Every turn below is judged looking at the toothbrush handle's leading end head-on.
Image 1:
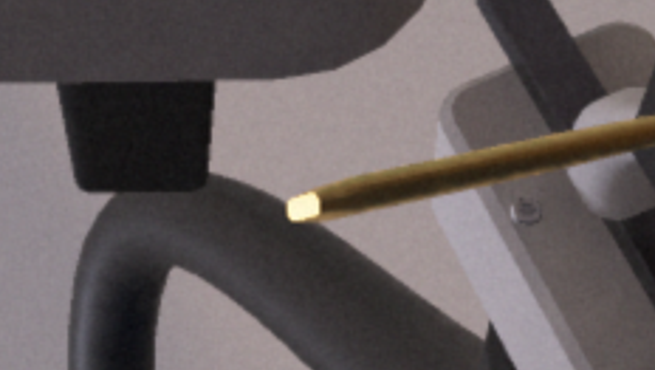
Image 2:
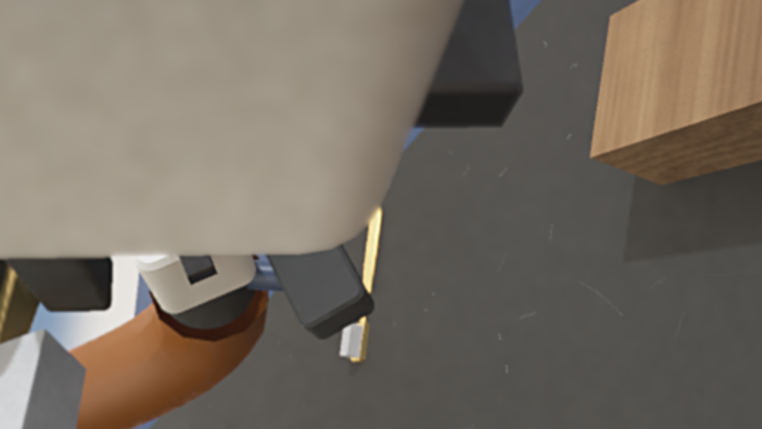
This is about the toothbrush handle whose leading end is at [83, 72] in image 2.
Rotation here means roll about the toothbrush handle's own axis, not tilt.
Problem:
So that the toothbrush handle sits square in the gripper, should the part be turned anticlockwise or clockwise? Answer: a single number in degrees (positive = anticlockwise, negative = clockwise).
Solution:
25
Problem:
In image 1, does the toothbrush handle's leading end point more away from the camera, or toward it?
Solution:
Toward
